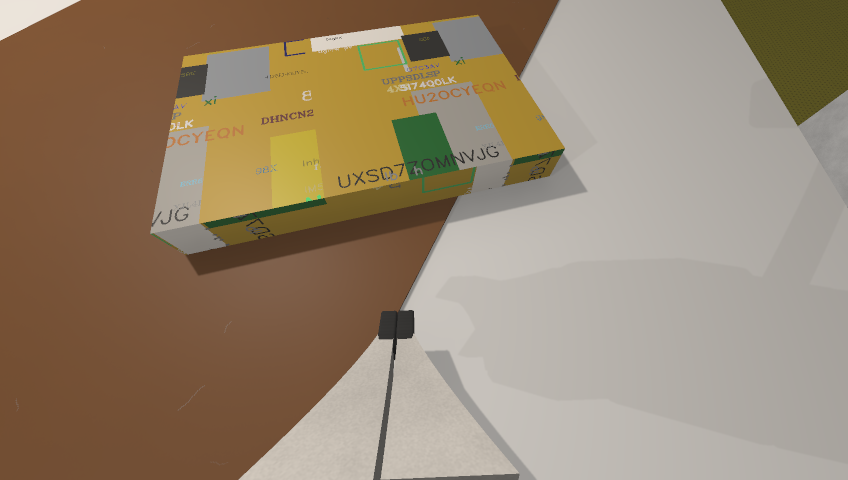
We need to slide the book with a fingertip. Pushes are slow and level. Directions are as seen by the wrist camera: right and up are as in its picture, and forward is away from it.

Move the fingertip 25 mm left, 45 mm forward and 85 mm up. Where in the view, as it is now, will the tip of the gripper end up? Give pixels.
[362, 151]

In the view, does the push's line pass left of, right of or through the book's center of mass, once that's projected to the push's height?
Through it

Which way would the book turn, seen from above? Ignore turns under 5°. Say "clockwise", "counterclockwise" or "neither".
neither
